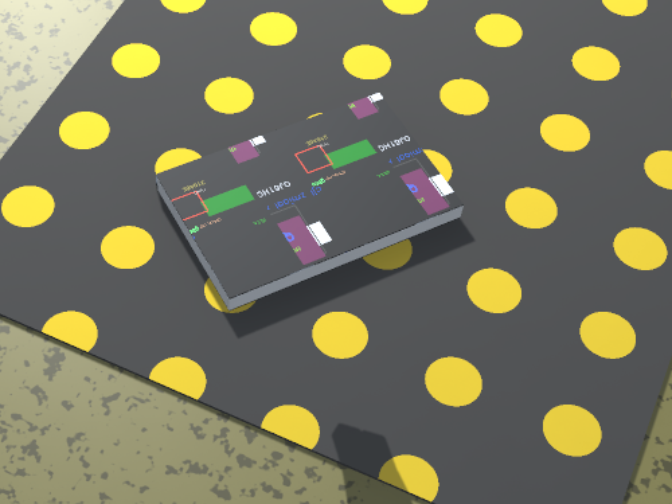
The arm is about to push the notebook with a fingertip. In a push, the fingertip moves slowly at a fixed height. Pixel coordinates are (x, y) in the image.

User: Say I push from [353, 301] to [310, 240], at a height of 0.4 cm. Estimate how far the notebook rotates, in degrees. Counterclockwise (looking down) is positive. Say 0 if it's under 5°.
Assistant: -11
